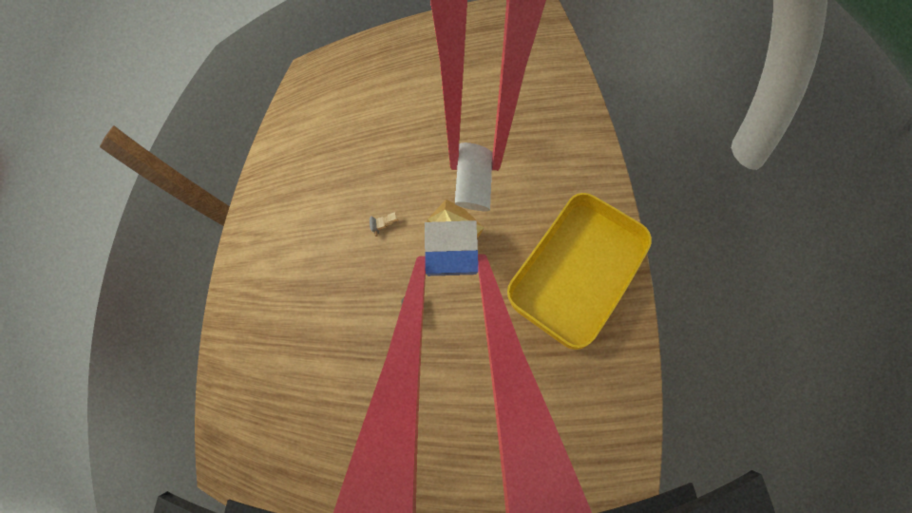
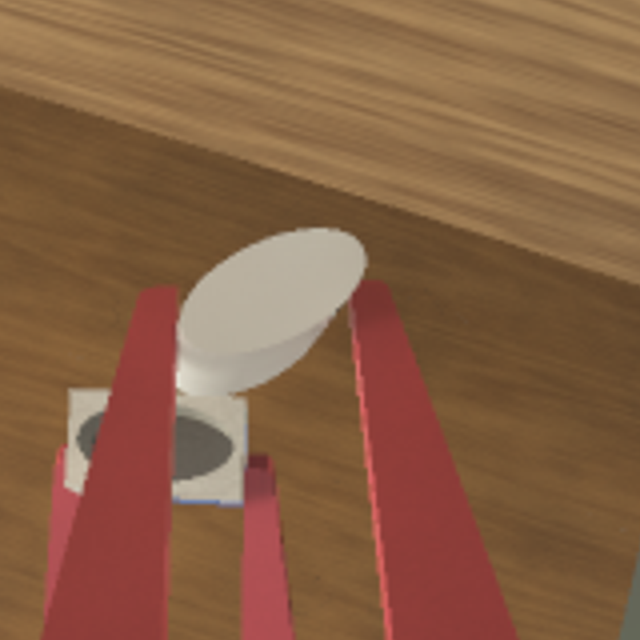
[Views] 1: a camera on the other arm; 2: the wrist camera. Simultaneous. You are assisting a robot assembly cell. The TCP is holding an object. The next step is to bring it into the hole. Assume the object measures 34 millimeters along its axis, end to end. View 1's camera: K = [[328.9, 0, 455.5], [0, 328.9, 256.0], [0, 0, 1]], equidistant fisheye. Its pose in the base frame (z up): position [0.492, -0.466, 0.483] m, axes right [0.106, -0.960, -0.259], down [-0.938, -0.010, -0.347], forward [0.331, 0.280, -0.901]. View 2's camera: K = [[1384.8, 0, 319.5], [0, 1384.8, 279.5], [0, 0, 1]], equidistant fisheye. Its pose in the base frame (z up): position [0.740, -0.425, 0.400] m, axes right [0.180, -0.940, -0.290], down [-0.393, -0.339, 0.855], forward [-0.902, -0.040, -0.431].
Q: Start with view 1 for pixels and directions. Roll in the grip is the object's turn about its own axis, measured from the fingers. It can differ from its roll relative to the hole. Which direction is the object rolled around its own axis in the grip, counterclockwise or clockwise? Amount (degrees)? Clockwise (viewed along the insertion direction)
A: 25° counterclockwise
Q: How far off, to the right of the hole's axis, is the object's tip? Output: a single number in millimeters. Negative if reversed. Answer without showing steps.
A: 11.7
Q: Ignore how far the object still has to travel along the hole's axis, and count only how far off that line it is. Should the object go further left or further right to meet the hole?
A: left
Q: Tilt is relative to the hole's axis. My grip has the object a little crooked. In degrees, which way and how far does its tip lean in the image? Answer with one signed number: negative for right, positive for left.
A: 6°
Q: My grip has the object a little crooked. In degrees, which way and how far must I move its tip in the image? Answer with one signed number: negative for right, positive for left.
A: -6°
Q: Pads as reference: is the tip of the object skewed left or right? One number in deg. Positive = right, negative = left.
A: -6
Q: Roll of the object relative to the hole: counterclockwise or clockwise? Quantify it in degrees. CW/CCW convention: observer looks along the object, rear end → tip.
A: 30° counterclockwise
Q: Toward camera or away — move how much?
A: 12.2 mm toward the camera.
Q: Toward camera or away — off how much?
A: 12.2 mm away from the camera.
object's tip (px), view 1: [472, 206]
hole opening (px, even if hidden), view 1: [450, 224]
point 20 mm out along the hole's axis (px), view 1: [449, 186]
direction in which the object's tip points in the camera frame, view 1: [-0.07, 0.99, -0.14]
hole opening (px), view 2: [154, 442]
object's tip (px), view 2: [246, 345]
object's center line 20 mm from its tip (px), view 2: [261, 315]
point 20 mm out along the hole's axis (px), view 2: [141, 424]
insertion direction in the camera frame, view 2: [-0.03, 0.22, 0.97]
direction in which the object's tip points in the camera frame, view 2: [-0.14, 0.21, 0.97]
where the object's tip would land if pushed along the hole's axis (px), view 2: [248, 361]
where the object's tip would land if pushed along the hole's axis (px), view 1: [473, 229]
